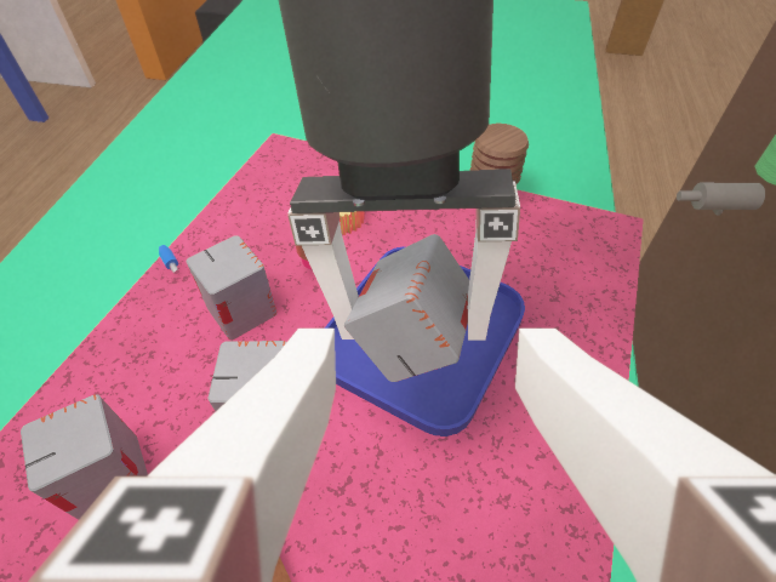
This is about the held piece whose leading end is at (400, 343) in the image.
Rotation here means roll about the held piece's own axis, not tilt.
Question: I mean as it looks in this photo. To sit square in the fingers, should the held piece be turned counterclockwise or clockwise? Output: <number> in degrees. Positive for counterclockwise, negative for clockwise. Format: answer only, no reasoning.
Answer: -31.0
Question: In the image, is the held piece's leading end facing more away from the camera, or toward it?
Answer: Toward
